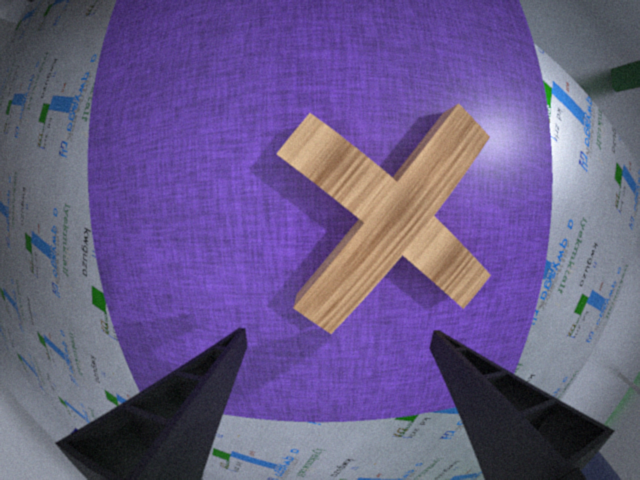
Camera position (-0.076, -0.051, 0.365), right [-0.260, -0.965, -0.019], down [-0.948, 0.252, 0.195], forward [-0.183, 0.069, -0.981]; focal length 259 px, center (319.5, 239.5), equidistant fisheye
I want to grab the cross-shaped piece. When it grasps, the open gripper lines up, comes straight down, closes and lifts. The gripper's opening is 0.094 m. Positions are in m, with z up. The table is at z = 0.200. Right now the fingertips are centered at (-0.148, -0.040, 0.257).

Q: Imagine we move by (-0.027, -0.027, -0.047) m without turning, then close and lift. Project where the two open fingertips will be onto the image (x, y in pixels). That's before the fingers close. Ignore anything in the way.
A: (315, 326) and (444, 323)

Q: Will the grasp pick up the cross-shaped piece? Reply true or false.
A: false

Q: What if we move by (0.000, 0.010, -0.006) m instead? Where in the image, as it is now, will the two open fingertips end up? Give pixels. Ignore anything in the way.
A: (233, 334) and (409, 339)

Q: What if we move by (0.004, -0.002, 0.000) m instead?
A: (246, 331) and (433, 332)

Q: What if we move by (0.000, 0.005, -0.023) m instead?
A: (250, 318) and (410, 321)

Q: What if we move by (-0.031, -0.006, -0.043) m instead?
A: (287, 339) and (420, 338)

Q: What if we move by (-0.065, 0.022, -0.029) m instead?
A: (263, 393) and (393, 395)

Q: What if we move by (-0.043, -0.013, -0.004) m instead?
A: (297, 389) and (450, 382)
